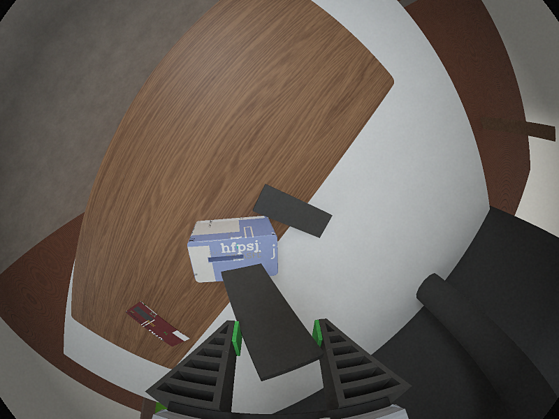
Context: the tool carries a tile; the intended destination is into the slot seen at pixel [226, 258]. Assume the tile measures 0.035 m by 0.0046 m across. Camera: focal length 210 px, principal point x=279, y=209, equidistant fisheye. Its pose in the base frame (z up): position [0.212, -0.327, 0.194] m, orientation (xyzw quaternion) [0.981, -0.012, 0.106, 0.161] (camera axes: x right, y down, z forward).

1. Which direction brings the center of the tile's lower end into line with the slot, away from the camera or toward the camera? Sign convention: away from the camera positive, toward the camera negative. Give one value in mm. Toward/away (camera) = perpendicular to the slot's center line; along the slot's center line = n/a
10
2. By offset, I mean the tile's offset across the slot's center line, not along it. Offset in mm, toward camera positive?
10 mm
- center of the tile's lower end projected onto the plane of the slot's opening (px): x=239, y=249
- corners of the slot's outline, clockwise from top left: x=208, y=257, x=243, y=255, x=243, y=259, x=209, y=262
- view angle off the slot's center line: 32 degrees
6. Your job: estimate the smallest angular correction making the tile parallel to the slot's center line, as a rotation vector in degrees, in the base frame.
[1, -11, 0]
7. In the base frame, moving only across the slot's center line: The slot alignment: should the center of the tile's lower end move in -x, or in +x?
-x
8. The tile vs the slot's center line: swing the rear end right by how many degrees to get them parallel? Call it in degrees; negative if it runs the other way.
-11
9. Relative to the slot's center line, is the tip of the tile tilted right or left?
left
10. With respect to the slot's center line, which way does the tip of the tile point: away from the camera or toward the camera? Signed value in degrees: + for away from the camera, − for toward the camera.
1
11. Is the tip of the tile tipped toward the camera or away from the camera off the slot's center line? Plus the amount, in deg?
away, 1 degree
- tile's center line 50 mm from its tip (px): x=261, y=309
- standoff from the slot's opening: 35 mm
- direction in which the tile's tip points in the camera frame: [-0.40, -0.28, 0.87]
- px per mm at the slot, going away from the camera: 0.8
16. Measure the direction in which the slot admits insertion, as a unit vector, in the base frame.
[0.00, 0.00, -1.00]
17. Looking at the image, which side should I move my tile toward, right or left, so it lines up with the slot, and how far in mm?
Left, 14 mm
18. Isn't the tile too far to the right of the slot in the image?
Yes
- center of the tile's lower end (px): x=241, y=269
